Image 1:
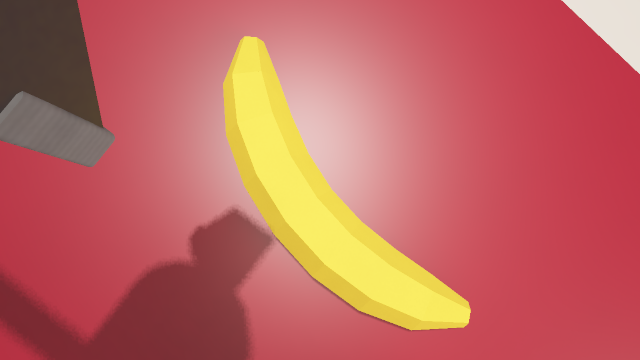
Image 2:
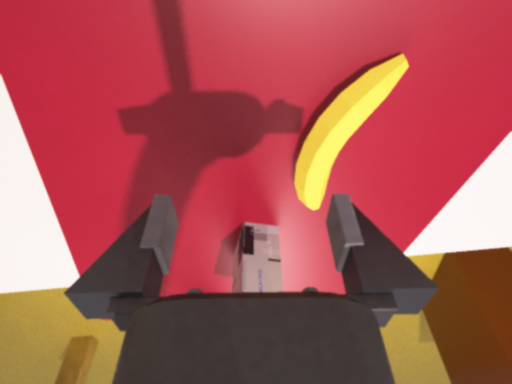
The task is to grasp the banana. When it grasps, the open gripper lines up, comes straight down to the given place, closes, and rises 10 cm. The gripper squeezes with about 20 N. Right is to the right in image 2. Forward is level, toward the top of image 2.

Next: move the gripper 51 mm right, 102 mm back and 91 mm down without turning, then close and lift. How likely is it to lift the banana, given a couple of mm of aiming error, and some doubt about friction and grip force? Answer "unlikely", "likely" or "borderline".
borderline

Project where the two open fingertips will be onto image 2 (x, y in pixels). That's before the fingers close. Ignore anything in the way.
(271, 209) and (350, 208)

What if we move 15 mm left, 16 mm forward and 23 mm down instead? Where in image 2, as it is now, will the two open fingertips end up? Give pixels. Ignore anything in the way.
(144, 150) and (293, 149)

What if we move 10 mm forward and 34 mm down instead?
(182, 144) and (319, 143)

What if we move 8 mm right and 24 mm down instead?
(199, 173) and (336, 171)

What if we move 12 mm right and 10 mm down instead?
(204, 194) and (350, 192)
